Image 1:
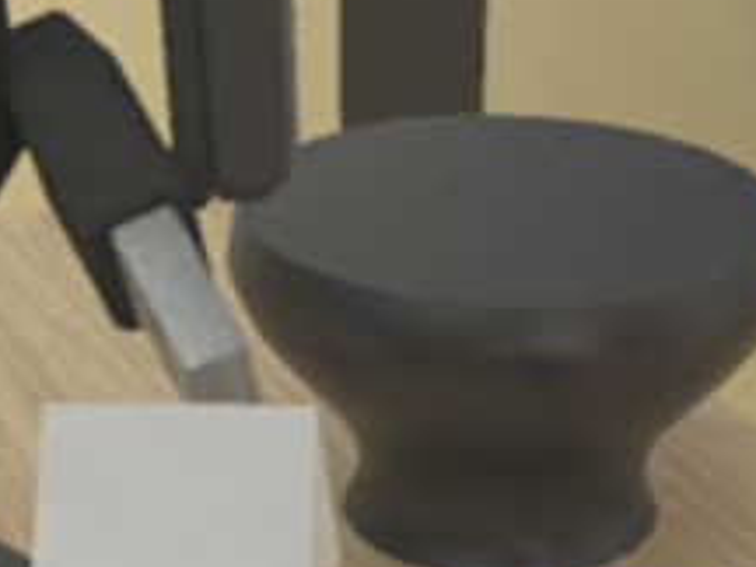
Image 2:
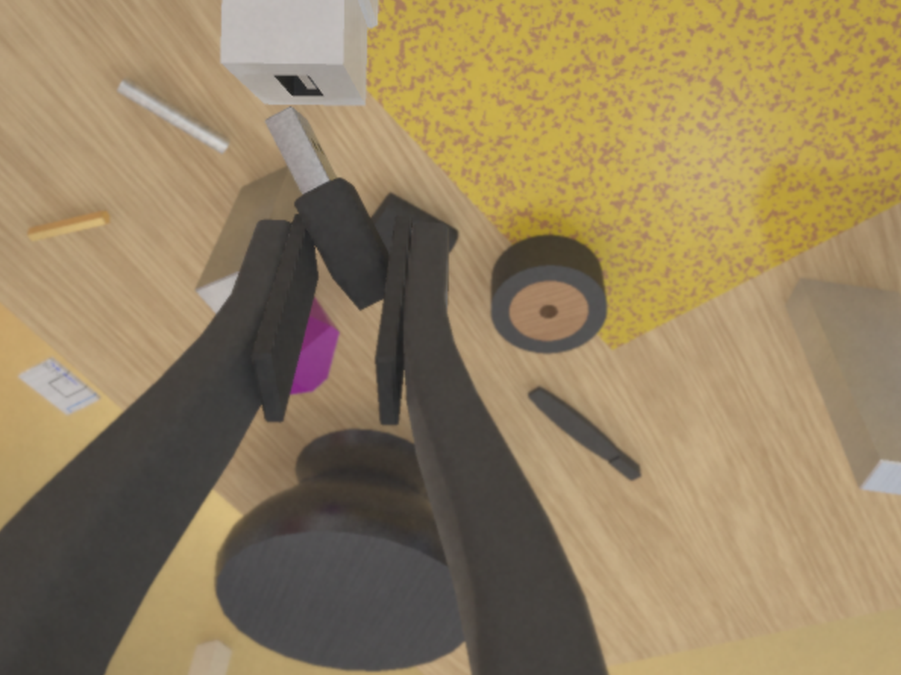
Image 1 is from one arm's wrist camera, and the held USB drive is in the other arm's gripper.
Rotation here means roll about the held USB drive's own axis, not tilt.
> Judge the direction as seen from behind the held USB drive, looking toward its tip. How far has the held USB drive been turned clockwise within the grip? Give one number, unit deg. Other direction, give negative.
1
